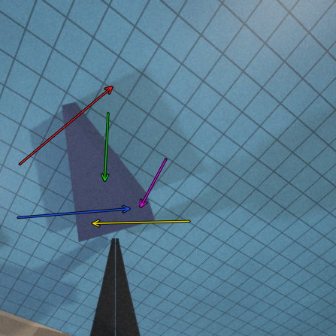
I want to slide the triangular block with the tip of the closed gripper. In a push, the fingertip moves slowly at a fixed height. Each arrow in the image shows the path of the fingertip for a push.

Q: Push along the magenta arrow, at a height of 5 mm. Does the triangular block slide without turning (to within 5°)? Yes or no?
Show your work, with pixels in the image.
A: The push goes from (165, 159) to (140, 206).
In the image, it goes mostly down.
The center of mass is at (102, 183). Projected to the push's height, it's at (103, 176).
The push's line passes right of the center of mass.
Pushing down, right of the center of mass, turns it clockwise.
Answer: No
